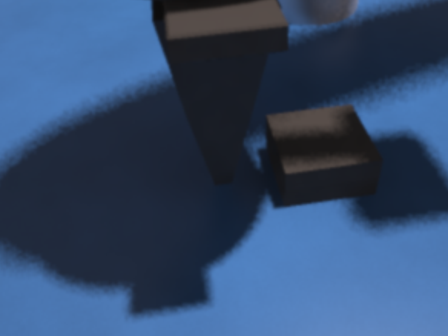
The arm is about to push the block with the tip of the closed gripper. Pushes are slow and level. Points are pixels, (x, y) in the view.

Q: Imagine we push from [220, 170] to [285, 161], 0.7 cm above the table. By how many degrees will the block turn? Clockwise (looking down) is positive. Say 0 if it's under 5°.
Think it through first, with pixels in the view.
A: In the view, it goes mostly right.
The center of mass is at [319, 153].
The push's line passes through the center of mass.
Pushing right, through the center of mass, slides it with almost no turn.
Answer: 0
